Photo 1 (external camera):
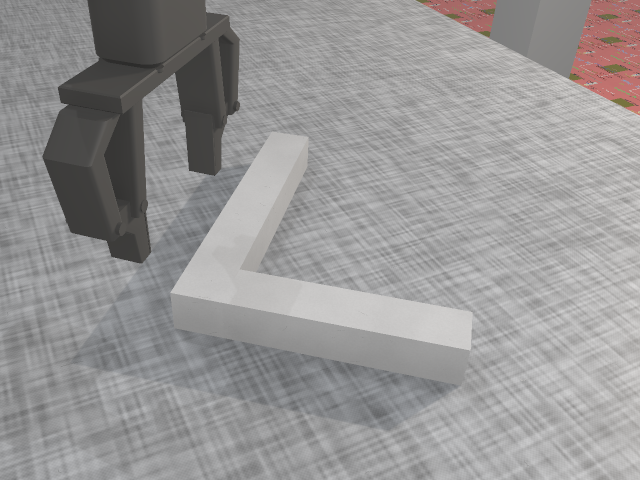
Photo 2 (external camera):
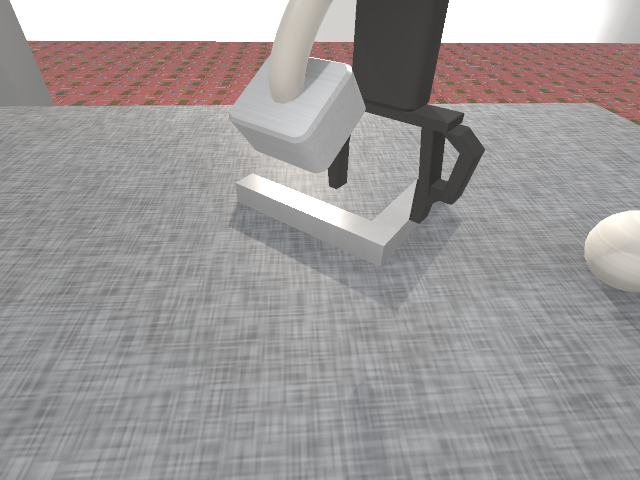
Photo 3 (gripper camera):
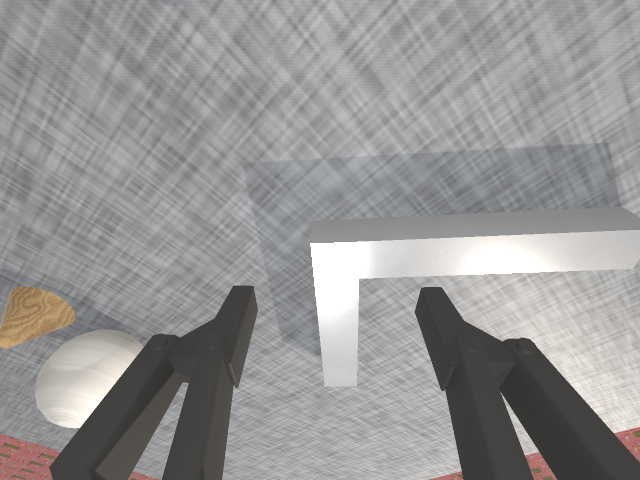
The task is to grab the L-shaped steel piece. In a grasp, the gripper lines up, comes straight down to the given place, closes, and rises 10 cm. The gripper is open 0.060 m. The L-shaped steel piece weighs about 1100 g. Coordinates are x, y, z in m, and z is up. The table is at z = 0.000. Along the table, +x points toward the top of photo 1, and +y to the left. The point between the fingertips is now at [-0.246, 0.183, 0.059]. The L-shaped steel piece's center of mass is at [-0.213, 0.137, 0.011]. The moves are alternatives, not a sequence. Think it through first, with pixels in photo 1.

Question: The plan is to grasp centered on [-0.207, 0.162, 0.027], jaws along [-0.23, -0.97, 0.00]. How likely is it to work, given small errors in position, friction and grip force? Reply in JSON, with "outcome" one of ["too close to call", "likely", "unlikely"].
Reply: Open fingertips: [178, 210] and [293, 230]
Their height above the table: 0.027 m
Way in: clear.
Between the pads: nothing. They close 0.005 m short of it.
Answer: {"outcome": "unlikely"}

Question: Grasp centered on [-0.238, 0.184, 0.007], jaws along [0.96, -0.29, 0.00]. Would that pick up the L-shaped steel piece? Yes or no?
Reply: Open fingertips: [151, 332] and [209, 254]
Their height above the table: 0.007 m
Way in: a finger hits the L-shaped steel piece at [219, 234].
Answer: No

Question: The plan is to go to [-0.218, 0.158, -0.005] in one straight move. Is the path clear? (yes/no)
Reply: Path of the gripper's tip: [171, 207] to [241, 283]
Height above the table: 0.059 m to -0.005 m
After 0.045 m, a finger hits the L-shaped steel piece at [229, 219].
Answer: no
